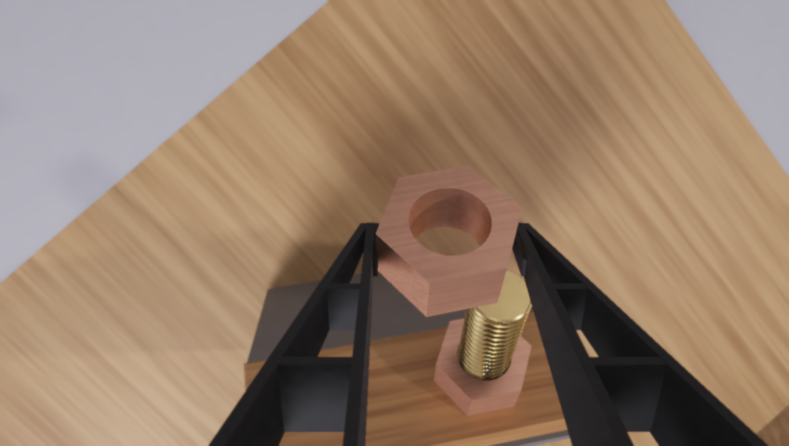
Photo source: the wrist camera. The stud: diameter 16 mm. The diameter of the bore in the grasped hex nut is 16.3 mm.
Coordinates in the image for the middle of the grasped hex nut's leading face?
x=445, y=257

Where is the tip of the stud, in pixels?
x=501, y=293

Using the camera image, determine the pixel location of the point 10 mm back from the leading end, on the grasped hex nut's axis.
x=448, y=231

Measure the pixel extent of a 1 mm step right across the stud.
4.0

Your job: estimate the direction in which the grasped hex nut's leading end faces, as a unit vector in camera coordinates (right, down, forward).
[0.00, 0.58, 0.81]

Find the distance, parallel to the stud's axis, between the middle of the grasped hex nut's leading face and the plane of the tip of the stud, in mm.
26 mm

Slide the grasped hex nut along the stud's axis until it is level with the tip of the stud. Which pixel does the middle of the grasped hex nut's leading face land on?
x=438, y=315

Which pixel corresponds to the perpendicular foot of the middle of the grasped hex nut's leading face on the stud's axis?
x=517, y=234

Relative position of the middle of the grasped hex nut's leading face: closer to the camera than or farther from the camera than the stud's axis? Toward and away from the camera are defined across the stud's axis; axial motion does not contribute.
Closer

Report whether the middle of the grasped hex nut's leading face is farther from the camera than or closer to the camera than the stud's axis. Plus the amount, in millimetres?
10 mm closer

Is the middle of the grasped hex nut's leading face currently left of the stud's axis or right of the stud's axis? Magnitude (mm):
14 mm left

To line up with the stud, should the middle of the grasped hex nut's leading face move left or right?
Right
